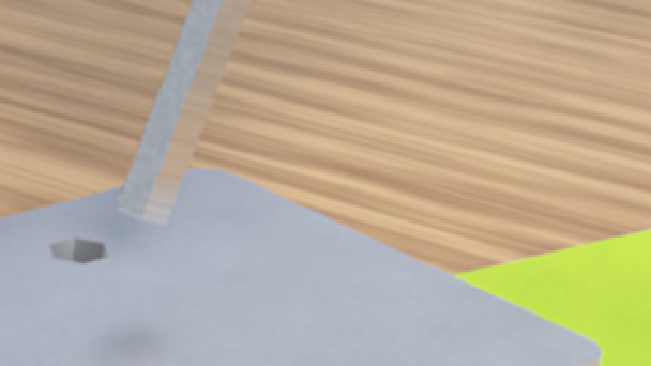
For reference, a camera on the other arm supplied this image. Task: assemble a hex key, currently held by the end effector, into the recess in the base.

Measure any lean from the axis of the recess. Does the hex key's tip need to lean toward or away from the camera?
It needs to lean away from the camera.
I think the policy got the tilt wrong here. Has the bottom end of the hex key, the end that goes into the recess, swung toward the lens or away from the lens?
toward
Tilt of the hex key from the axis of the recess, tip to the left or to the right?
left
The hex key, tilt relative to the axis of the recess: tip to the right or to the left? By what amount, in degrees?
left, 17°
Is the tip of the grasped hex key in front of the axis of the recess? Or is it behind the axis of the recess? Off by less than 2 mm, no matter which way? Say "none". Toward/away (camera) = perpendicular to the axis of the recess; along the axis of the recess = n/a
in front
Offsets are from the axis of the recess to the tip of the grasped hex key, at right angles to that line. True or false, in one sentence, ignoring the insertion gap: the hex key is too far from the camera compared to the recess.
False, it is not too far from the camera.
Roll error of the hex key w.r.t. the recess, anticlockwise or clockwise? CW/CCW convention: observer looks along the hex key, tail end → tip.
clockwise
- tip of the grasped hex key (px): (140, 215)
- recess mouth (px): (78, 250)
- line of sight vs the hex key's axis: 81°
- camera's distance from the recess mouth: 28.6 cm
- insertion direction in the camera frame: [0.00, 0.91, 0.42]
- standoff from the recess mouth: 9.6 mm
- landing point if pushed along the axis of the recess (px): (136, 285)
